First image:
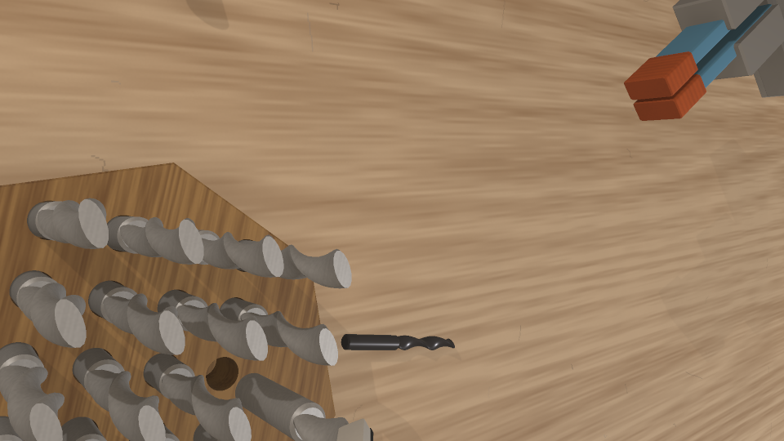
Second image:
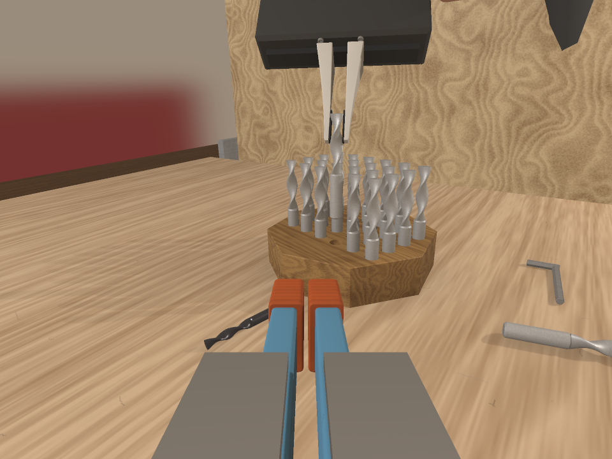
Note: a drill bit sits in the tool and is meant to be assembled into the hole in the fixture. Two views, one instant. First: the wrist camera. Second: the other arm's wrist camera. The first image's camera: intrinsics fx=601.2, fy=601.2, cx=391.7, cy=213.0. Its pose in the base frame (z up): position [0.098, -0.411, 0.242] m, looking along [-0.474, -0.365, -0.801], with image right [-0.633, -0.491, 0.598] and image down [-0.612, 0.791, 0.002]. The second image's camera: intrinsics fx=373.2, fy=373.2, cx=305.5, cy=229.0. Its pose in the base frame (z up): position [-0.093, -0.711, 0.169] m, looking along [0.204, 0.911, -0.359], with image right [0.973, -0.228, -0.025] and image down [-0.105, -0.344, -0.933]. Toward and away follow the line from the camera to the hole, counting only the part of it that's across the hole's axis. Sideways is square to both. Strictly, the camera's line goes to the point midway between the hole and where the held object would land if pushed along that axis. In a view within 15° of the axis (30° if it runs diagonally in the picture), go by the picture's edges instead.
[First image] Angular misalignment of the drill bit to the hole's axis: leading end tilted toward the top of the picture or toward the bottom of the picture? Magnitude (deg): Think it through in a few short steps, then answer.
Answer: Leading end at (250, 389)
50 mm back along its center line: (330, 435)
If it were straight, that would be at (330, 435)
The difference has a component of 0.0 px toward the bottom of the picture
At about 4.18 px/mm, that's 0.0 / 4.18 = 0.0 mm
Its rear end leans asin(0.0 / 50) = 0° that way
Answer: 0°
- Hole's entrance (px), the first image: (222, 373)
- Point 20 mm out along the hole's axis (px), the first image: (245, 387)
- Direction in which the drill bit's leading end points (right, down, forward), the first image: [-0.60, 0.00, 0.80]
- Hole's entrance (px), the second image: (336, 242)
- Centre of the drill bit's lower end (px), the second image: (336, 217)
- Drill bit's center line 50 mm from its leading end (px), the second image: (336, 160)
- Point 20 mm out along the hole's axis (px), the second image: (336, 221)
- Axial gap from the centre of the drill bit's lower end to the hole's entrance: 23.8 mm
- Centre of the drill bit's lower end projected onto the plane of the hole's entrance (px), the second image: (336, 242)
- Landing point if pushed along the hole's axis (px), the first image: (222, 373)
